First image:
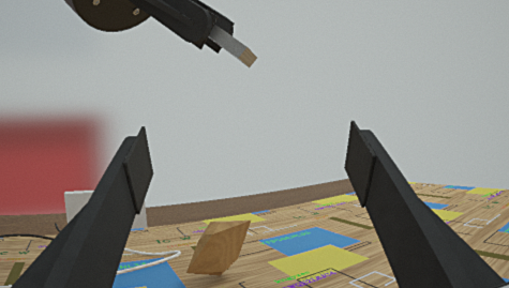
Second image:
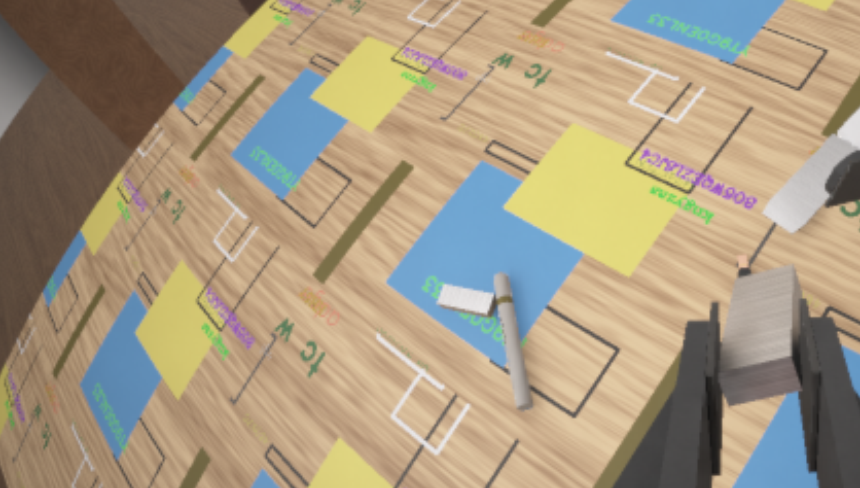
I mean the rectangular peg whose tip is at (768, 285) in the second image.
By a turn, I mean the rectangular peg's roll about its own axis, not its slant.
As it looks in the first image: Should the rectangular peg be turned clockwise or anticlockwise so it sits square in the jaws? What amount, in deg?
anticlockwise, 16°

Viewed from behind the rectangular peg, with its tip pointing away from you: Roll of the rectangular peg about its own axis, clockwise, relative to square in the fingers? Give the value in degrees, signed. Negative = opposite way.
-16

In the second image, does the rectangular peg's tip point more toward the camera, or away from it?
away
